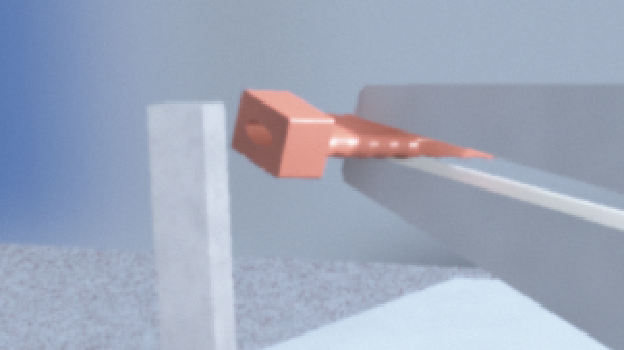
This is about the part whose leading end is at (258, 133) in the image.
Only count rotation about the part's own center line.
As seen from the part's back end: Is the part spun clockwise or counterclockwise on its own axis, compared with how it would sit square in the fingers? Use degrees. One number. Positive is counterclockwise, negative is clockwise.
6
